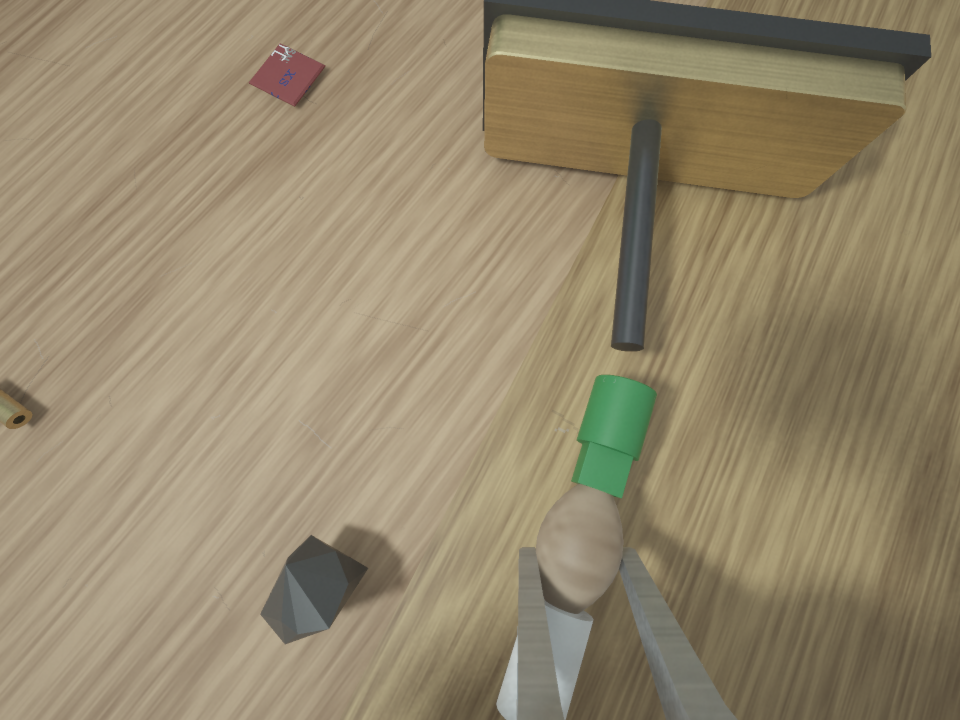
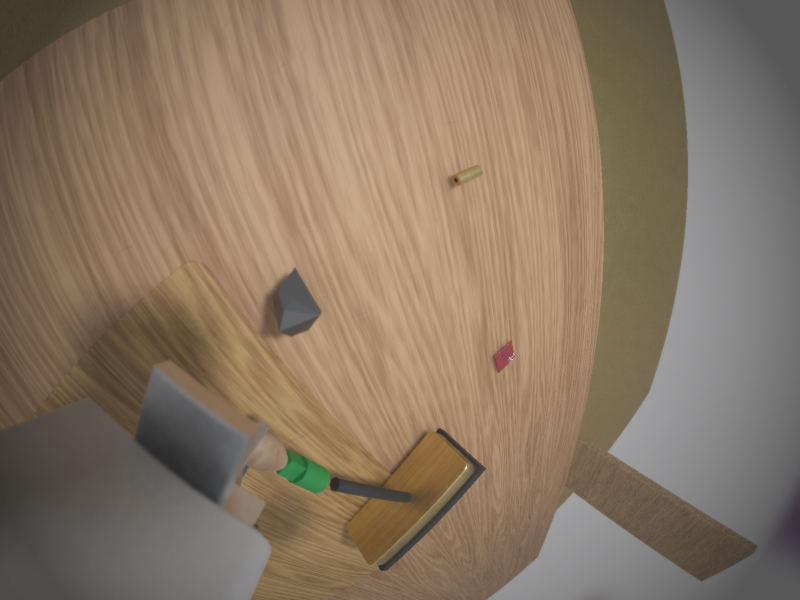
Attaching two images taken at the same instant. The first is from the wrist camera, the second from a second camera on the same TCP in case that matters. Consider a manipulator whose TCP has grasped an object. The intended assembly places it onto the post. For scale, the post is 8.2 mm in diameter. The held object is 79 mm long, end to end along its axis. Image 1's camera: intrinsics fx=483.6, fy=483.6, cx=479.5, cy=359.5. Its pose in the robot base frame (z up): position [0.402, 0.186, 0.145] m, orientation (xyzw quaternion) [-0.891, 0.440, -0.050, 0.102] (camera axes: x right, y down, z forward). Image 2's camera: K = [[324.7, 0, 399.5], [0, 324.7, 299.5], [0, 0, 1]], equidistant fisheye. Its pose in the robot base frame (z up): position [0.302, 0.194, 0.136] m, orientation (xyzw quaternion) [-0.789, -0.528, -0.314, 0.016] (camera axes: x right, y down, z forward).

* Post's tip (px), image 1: (627, 347)
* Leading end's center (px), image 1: (625, 385)
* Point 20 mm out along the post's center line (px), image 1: (620, 424)
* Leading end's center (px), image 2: (319, 480)
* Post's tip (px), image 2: (334, 484)
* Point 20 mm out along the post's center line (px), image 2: (305, 476)
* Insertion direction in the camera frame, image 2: [0.61, 0.53, 0.59]
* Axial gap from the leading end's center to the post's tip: 9.7 mm
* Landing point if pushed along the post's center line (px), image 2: (332, 483)
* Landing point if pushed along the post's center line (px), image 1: (629, 348)
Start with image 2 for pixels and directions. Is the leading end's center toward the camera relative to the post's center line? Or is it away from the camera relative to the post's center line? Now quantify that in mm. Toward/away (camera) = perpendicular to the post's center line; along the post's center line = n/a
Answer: 1.6 mm away
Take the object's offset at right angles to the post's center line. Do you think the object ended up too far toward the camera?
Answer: No
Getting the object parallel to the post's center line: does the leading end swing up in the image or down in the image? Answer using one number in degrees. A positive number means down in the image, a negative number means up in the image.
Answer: -9
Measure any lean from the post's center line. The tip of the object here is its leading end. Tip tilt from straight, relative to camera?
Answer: 6° away from the camera.
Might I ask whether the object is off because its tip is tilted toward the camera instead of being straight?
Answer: No
